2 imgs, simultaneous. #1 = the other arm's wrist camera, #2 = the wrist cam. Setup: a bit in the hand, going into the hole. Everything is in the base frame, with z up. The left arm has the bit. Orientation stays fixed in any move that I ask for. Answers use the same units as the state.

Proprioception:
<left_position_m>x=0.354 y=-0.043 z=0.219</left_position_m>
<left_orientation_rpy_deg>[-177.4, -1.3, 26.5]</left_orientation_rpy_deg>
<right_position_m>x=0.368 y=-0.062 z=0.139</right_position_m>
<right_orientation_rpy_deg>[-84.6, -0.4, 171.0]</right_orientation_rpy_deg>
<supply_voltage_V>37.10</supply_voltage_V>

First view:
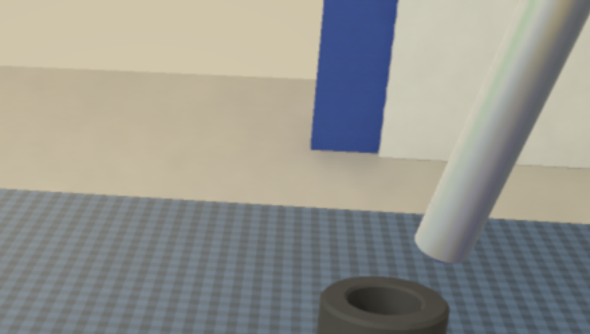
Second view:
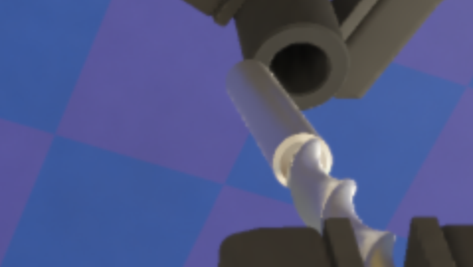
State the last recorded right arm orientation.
[-84.6, -0.4, 171.0]
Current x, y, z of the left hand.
x=0.354 y=-0.043 z=0.219
